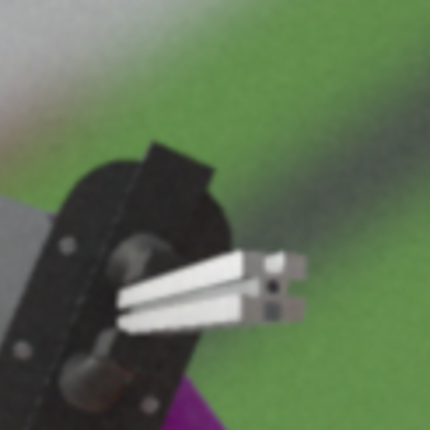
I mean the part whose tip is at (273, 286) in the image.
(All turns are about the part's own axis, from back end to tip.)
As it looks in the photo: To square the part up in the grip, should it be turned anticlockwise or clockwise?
Clockwise
